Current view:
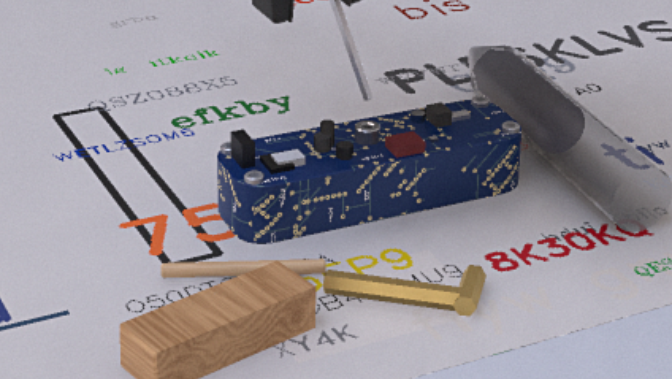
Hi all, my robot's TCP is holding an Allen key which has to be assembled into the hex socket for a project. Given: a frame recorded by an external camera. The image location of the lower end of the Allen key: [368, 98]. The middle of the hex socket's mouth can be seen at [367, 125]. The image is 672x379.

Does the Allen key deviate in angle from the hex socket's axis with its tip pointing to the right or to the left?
Right

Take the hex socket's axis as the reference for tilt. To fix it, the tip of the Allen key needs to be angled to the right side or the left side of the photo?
It needs to be angled to the left side.

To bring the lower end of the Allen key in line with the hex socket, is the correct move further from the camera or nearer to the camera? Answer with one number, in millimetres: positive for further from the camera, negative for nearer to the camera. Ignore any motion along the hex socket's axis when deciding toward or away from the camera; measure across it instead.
0.0

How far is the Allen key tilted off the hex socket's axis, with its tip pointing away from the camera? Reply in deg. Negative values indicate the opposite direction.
4

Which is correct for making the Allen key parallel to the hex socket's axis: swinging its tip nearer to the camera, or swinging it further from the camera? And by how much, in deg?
Nearer, 4°

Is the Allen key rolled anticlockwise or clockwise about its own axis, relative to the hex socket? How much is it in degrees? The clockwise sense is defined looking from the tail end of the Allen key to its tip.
Hard to tell from this view: probably between 5° clockwise and 64° anticlockwise. I'd look again from closer, or from another side.

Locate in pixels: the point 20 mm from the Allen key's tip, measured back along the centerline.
[350, 47]

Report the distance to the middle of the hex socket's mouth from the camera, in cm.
57.0 cm

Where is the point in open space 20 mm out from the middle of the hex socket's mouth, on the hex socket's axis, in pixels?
[368, 70]

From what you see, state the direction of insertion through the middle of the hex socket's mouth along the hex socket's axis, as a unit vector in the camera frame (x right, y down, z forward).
[-0.03, 0.93, 0.37]

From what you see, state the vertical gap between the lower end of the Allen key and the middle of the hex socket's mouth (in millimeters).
9.9 mm

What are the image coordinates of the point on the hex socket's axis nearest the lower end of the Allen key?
[368, 98]

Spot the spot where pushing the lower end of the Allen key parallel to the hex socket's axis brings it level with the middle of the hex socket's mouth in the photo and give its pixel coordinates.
[367, 125]
